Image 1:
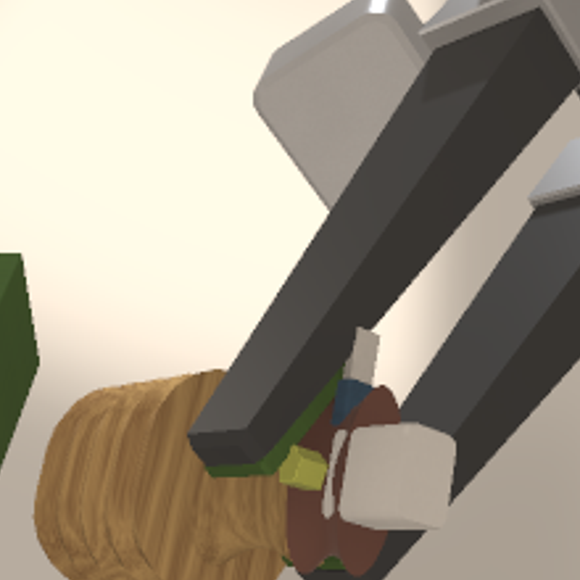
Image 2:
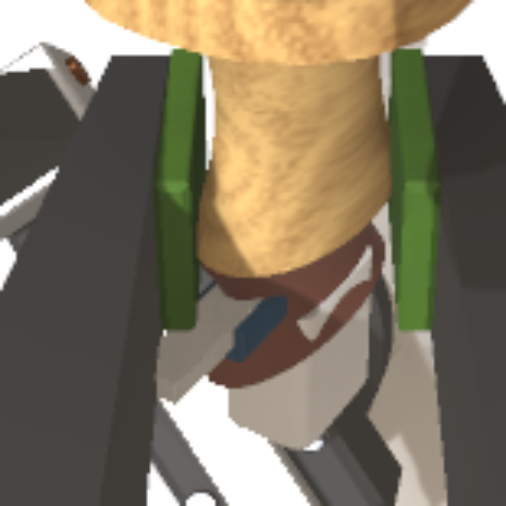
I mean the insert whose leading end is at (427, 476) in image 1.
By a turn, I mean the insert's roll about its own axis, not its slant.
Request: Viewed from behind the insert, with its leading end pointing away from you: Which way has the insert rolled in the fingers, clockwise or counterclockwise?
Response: clockwise

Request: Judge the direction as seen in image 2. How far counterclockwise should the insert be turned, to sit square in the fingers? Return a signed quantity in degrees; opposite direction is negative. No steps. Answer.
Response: 31

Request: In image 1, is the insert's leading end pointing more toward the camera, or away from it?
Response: toward

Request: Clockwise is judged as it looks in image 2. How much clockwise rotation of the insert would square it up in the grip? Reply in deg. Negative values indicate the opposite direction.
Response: -31

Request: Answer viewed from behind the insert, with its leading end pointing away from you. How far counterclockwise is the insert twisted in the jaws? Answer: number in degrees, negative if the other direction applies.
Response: -31
